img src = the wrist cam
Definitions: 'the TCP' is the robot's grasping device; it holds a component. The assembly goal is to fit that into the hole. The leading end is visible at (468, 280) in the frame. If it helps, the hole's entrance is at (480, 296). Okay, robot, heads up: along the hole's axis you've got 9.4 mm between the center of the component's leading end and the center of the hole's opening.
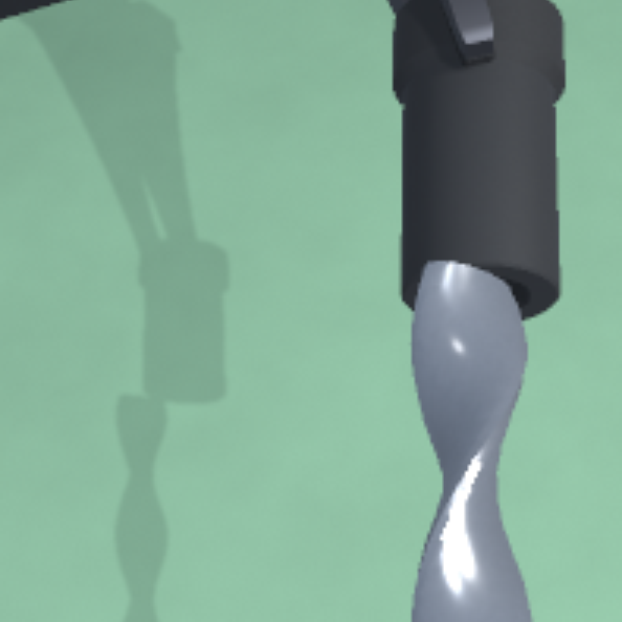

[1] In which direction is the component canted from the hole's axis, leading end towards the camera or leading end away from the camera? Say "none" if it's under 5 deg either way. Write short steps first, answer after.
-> Leading end at (468, 280)
30 mm back along its center line: (471, 537)
If it were straight, that would be at (471, 538)
The difference has a component of 1.2 px towards the camera
At about 2.34 px/mm, that's 1.2 / 2.34 = 0.5 mm
Its rear end leans asin(0.5 / 30) = 1° that way, so its leading end points away from the camera
So: none
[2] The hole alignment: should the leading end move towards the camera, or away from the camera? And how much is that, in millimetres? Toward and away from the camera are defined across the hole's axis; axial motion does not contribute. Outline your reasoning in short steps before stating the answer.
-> Leading end at (468, 280), hole at (480, 296)
Gap along the axis ≈ 9.4 mm
Pushed straight in, it lands at (468, 206)
Its miss has a component of 90.6 px towards the camera
Scale that way ≈ 3.47 px/mm
Offset = 90.6 / 3.47 = 26.1 mm
So: away, 26.1 mm
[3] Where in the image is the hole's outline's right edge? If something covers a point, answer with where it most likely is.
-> (531, 296)
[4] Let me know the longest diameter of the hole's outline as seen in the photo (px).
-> 101 px
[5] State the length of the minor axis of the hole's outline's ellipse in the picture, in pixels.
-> 40 px
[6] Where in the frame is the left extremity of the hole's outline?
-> (430, 297)
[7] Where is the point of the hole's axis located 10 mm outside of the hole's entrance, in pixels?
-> (481, 367)
